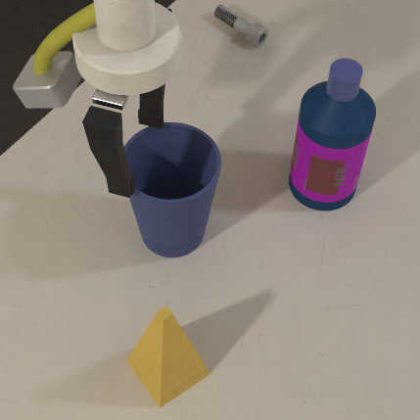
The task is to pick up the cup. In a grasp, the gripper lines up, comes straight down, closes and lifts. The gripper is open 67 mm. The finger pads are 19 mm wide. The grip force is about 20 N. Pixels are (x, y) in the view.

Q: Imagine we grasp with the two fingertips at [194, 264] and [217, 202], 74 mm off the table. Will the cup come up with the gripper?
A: No
